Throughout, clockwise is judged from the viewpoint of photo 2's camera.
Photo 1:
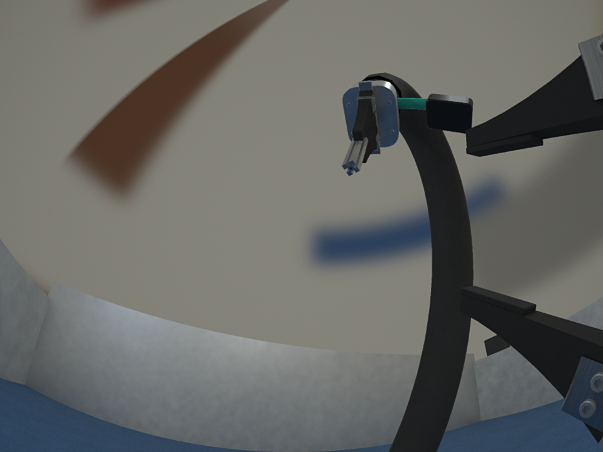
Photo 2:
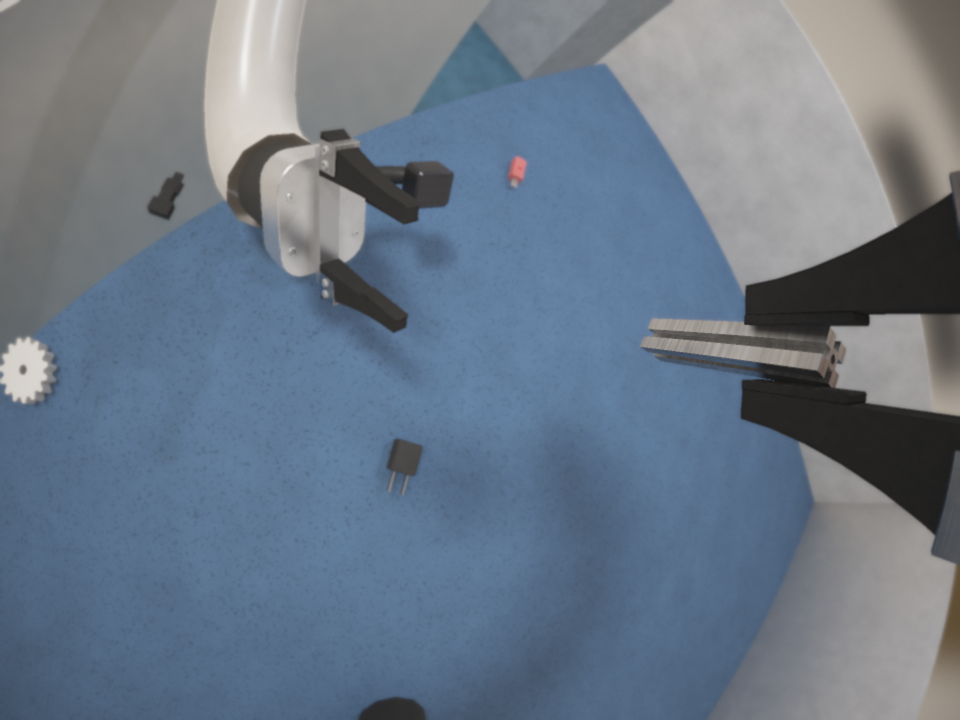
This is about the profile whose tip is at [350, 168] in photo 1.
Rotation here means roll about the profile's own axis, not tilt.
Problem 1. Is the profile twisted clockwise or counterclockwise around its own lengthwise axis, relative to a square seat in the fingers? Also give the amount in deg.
clockwise, 26°
